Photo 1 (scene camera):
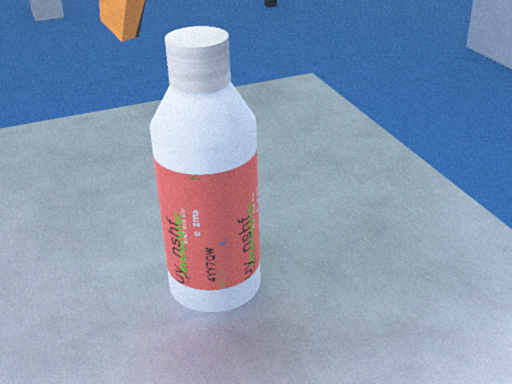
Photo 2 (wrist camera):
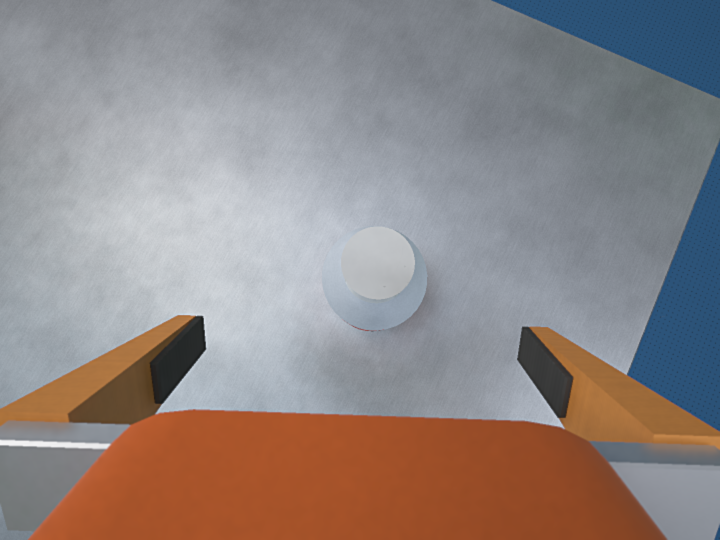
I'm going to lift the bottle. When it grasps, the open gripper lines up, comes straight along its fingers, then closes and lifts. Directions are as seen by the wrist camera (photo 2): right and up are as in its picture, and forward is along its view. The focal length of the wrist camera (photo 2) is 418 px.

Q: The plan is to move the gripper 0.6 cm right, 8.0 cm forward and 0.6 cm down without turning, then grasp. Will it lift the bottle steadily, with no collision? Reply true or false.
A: false

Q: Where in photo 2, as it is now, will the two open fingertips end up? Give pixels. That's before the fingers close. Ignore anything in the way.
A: (275, 321) and (469, 327)

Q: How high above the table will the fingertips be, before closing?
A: 8.3 cm
